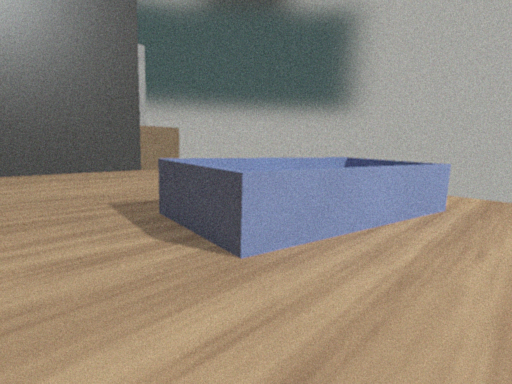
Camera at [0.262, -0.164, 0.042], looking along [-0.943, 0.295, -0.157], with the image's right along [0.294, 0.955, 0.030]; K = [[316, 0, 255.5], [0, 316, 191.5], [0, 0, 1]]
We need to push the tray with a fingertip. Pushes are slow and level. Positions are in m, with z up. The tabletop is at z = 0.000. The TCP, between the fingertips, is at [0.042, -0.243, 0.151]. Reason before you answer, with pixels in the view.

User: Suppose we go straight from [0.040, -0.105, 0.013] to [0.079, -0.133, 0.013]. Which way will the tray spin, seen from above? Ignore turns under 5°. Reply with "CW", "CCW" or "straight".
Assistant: Center of mass: [314, 195]
Path: [241, 181] to [213, 190]
Looking along the push, its line passes 0.056 m right of the center of mass.
Pushing on the right turns it counterclockwise.
Answer: CCW
